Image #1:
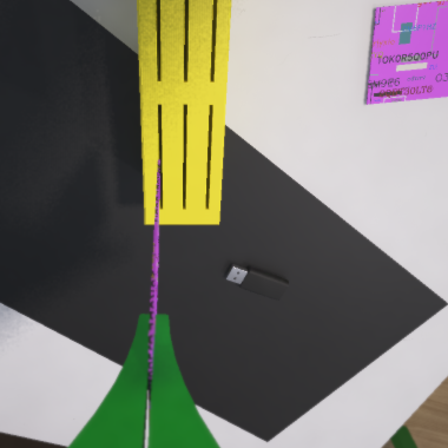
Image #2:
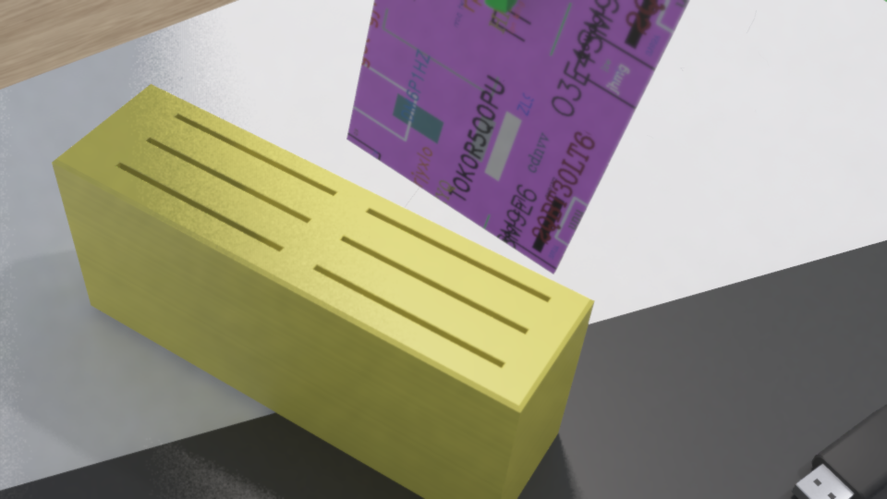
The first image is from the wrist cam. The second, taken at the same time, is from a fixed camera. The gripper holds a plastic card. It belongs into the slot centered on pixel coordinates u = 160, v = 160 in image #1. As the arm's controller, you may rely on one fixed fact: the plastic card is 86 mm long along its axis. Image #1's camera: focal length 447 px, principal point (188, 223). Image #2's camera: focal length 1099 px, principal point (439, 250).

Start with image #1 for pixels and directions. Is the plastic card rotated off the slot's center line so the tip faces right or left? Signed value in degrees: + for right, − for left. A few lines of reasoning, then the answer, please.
Tip at (158, 216)
50 mm back along its center line: (154, 306)
If it were straight, that would be at (153, 288)
The difference has a component of 1.9 px right
At about 3.09 px/mm, that's 1.9 / 3.09 = 0.6 mm
Its rear end leans asin(0.6 / 50) = 1° that way, so its tip points left
So: -1
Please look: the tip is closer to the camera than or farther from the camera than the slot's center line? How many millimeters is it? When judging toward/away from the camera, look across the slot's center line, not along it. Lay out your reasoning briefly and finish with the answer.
Image #1: tip at (158, 216), slot at (160, 160)
Image #2: tip at (448, 204), slot at (406, 314)
Let g be the gap along the axis, d the offset away from image #1's camera, and s the offset to the right in image #1
s ≈ 0.6 mm
In image #1 it looks 23.3 mm out along the axis: 0.35 g + 0.94 d = 23.3
In image #2 it looks 24.0 mm out along the axis: 0.62 g - 0.43 d + 0.66 s = 24.0
Solving: g = 43.9 mm, d = 8.4 mm
So: 8.4 mm farther
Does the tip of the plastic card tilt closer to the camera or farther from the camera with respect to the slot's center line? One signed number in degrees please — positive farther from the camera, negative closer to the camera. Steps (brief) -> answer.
Tip at (158, 216)
50 mm back along its center line: (154, 306)
If it were straight, that would be at (153, 288)
The difference has a component of 19.1 px farther from the camera
At about 2.46 px/mm, that's 19.1 / 2.46 = 7.8 mm
Its rear end leans asin(7.8 / 50) = 9° that way, so its tip points closer to the camera
So: -9
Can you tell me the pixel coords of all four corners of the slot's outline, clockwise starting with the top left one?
(157, 105), (161, 105), (162, 208), (159, 208)
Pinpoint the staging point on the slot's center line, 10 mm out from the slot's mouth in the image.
(159, 167)
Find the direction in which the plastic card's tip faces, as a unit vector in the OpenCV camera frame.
[-0.03, -0.61, 0.79]
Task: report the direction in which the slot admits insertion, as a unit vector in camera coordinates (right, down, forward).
[-0.03, -0.48, 0.88]
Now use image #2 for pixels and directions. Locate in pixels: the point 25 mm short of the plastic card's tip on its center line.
(474, 125)
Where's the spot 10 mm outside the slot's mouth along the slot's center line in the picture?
(408, 288)
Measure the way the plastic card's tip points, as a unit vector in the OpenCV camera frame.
[-0.20, 0.59, 0.79]
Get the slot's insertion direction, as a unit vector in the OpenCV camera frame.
[-0.07, 0.66, 0.75]
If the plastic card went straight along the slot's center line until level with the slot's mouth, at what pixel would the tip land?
(435, 329)
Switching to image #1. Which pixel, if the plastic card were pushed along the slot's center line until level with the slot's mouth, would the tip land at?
(160, 175)
